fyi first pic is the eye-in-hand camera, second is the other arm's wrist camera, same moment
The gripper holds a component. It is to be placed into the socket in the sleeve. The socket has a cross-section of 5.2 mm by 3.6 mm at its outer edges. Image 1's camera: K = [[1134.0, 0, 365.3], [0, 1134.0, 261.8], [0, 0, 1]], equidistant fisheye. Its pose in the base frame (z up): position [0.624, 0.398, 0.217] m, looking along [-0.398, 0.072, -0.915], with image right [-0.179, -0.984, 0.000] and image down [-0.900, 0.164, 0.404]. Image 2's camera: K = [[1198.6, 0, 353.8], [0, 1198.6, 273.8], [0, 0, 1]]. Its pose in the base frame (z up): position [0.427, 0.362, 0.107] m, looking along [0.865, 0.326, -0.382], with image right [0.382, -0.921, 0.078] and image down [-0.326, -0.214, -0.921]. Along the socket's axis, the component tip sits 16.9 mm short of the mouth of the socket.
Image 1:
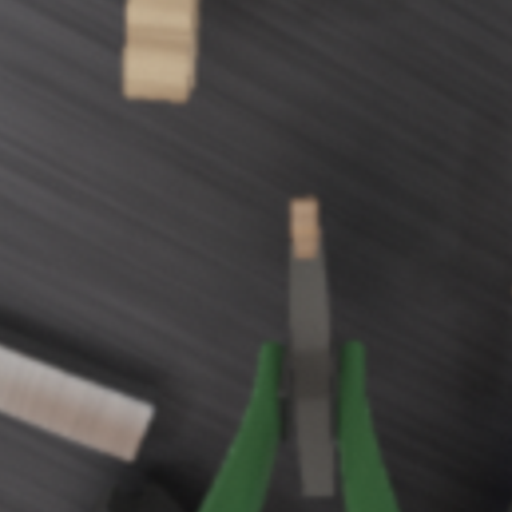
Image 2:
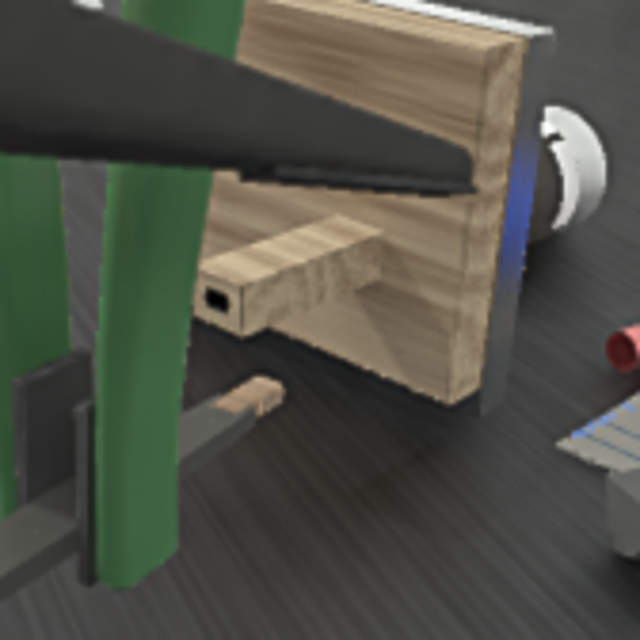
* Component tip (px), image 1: (304, 200)
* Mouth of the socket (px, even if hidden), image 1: (159, 92)
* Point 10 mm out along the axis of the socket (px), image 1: (156, 147)
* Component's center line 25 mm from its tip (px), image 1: (310, 326)
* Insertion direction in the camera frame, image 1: [0.10, -0.91, -0.40]
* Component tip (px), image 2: (269, 389)
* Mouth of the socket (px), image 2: (217, 300)
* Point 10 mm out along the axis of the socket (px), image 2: (170, 318)
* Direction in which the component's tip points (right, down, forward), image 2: [0.52, -0.29, 0.80]
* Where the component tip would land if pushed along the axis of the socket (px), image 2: (348, 351)
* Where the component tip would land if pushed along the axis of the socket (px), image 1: (312, 108)

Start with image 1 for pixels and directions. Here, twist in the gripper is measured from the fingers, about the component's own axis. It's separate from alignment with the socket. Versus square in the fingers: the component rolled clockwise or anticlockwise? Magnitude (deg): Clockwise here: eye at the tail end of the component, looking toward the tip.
Can't tell exactly from this view: probably between 5.0 deg clockwise and 30.0 deg anticlockwise. A closer look or another angle would help.

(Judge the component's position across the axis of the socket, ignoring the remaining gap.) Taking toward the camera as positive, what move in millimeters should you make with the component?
-3.4 mm

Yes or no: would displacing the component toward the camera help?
No

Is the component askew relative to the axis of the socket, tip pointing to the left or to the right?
Left

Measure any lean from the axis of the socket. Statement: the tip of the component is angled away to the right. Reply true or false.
false

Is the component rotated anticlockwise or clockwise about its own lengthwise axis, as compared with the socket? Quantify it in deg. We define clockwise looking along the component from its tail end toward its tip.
Can't tell exactly from this view: probably between 30.0 deg clockwise and 5.0 deg anticlockwise. A closer look or another angle would help.

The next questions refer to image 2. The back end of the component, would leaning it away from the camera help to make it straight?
Yes

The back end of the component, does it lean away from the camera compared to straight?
No
